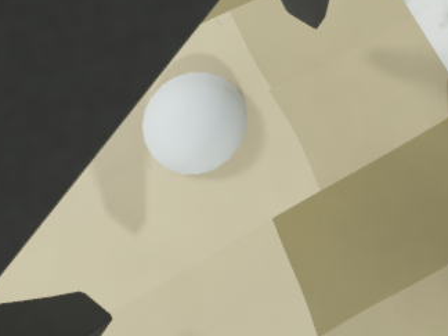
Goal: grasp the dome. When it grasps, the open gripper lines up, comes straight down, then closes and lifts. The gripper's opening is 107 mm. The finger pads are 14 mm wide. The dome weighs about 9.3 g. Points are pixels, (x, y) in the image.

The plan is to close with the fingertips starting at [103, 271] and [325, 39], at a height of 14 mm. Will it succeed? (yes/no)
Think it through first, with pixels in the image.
Way in: clear.
The fingers overlap it by 2 mm from their tips.
They only catch its edge, so the first finger pushes it aside.
Answer: no
